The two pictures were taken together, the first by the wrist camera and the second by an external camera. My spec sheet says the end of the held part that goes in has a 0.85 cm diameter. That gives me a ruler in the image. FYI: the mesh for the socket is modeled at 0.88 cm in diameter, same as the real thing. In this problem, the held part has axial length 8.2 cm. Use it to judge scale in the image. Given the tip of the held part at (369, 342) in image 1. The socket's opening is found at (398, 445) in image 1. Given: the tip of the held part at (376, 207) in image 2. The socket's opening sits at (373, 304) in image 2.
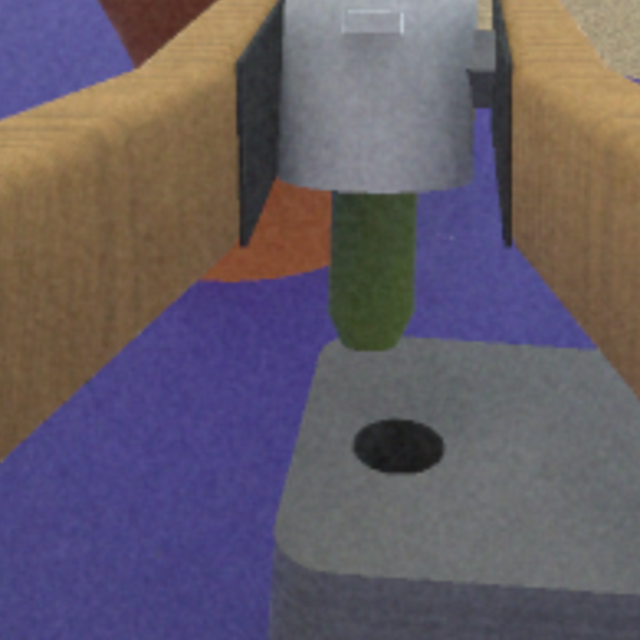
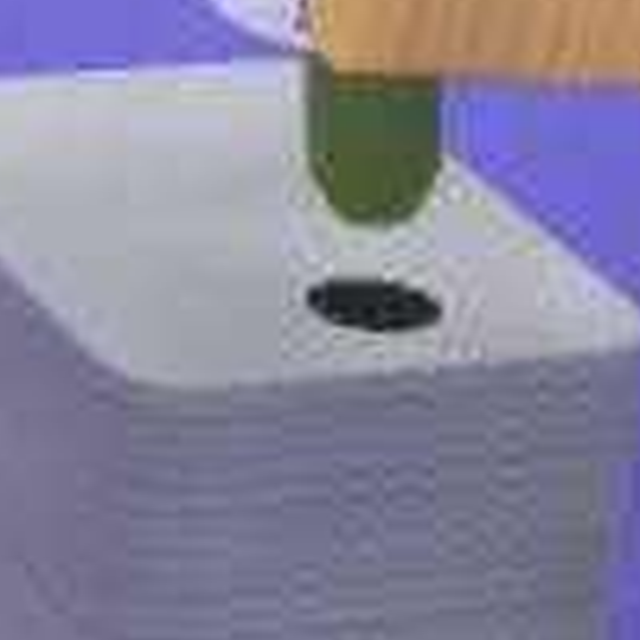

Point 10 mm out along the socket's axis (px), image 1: (405, 341)
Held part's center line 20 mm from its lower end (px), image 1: (377, 130)
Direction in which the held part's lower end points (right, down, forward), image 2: [0.05, 0.83, 0.56]
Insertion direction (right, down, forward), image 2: [-0.10, 0.88, 0.46]
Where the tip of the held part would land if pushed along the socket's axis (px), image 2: (360, 330)
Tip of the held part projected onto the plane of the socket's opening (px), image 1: (364, 426)
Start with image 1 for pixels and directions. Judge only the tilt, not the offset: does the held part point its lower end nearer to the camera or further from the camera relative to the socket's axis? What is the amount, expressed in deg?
10° nearer
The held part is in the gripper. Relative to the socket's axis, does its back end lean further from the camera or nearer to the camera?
Further
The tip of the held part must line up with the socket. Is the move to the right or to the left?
Right
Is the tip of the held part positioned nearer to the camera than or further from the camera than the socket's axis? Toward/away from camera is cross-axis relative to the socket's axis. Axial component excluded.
Further
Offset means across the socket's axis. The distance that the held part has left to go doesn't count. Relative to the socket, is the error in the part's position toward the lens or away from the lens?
Away from the lens
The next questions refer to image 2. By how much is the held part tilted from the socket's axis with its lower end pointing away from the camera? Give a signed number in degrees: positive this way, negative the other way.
7
